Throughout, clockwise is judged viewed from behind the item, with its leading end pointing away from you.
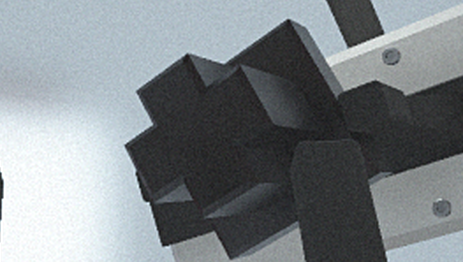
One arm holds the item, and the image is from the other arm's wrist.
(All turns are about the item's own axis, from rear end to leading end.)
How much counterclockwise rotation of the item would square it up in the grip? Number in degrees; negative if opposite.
+12.8
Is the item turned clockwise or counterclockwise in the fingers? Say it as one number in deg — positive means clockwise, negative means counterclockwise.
+12.8
